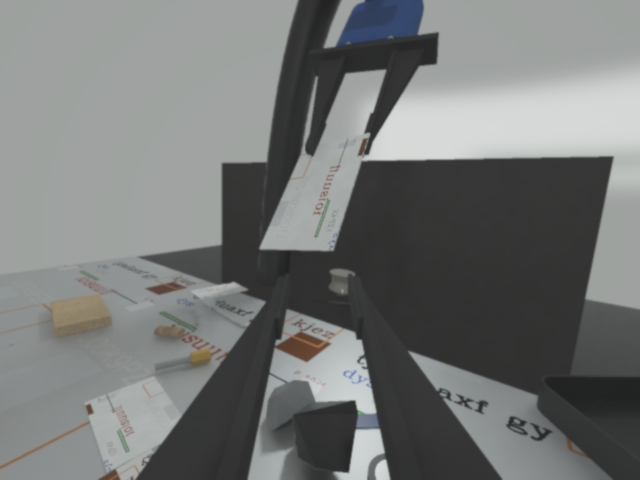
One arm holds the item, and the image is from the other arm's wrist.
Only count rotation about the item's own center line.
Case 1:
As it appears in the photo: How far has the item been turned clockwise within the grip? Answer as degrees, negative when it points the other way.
-15
